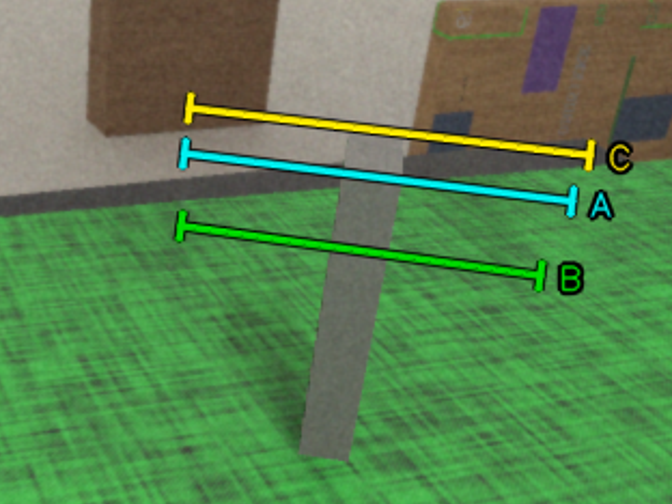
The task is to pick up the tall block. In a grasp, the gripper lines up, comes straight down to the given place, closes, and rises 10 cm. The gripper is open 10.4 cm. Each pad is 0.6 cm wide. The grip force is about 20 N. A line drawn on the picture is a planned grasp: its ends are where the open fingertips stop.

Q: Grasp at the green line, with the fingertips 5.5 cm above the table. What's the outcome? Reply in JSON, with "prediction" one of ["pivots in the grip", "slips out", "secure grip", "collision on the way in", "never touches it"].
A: {"prediction": "secure grip"}
